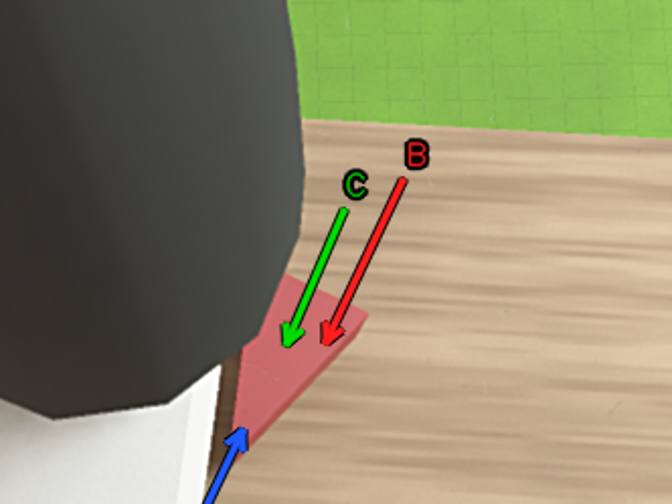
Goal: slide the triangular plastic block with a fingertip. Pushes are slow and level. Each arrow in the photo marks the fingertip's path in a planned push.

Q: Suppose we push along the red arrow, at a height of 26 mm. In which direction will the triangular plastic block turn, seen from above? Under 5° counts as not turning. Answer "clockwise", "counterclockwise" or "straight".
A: clockwise
